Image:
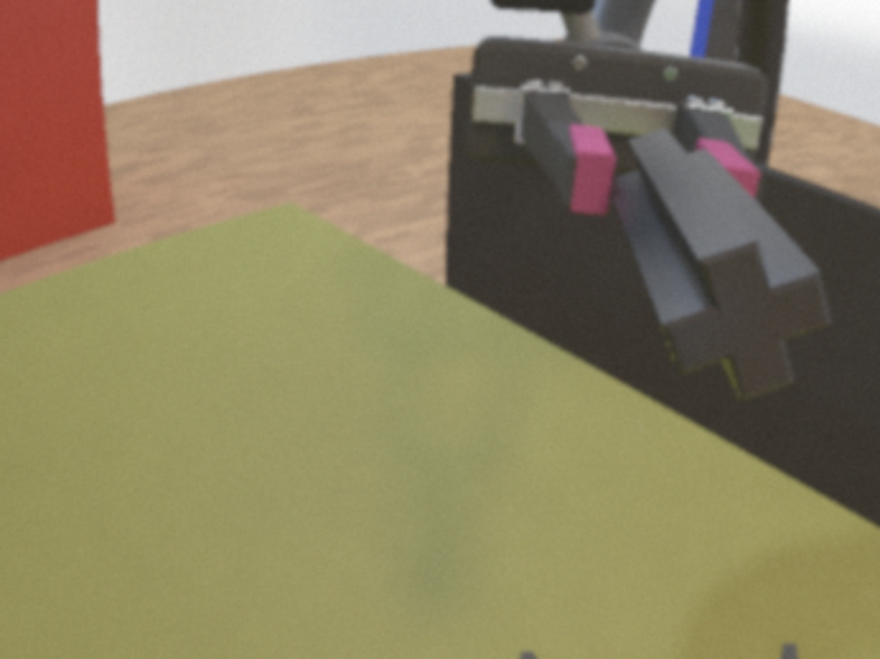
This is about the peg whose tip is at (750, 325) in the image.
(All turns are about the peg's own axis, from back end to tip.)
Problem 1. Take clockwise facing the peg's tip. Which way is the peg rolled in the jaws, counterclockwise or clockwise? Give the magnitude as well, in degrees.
counterclockwise, 25°
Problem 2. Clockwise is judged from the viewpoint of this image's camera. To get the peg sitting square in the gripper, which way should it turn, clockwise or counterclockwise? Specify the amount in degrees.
clockwise, 25°
